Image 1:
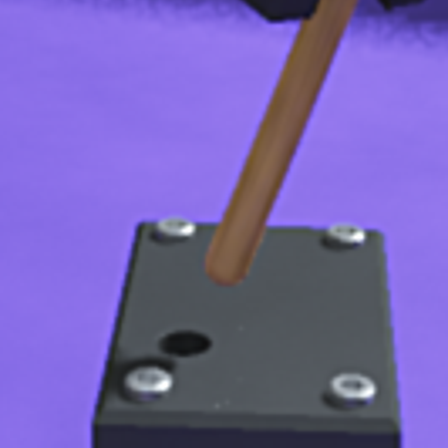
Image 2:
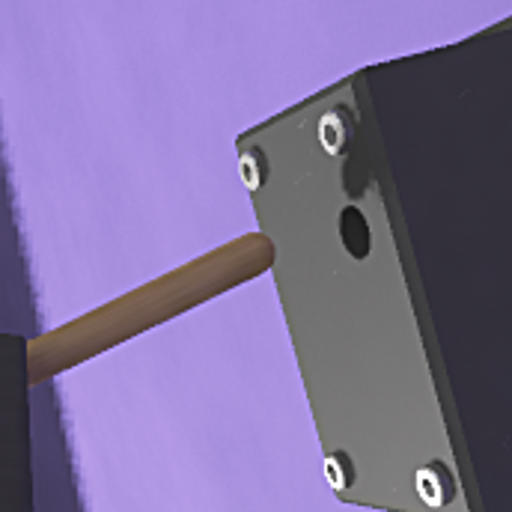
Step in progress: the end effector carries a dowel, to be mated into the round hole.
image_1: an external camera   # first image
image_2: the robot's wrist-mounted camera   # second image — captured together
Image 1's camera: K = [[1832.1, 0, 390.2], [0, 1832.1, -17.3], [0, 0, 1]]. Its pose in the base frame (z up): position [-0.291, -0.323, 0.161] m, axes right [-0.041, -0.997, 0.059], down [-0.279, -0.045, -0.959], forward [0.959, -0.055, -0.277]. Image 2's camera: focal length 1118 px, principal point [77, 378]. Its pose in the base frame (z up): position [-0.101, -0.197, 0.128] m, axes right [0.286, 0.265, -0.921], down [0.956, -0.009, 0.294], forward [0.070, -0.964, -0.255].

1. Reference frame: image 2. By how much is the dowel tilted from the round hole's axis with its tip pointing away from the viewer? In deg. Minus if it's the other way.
-20
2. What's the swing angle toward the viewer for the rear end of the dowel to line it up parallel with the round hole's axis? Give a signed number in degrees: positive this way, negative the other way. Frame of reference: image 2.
20
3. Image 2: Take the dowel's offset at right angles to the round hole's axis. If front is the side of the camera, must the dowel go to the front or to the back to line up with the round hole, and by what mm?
To the front, 4 mm.
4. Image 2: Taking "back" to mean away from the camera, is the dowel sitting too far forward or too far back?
too far back
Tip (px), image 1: [218, 283]
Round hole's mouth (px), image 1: [183, 343]
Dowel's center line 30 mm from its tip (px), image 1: [317, 40]
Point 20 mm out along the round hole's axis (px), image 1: [188, 181]
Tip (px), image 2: [273, 244]
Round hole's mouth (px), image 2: [354, 232]
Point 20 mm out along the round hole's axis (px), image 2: [198, 279]
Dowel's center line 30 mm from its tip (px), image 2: [42, 358]
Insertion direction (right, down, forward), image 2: [0.92, -0.29, 0.26]
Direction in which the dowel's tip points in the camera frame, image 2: [0.89, -0.44, -0.09]
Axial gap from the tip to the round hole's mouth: 0.008 m
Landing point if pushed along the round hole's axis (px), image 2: [334, 225]
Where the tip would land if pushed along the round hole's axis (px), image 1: [216, 349]
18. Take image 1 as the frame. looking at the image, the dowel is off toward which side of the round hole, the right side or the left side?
the right side
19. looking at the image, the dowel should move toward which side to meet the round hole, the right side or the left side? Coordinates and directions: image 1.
the left side
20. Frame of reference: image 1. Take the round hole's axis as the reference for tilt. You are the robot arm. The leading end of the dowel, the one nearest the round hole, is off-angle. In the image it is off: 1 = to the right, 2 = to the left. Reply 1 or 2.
2
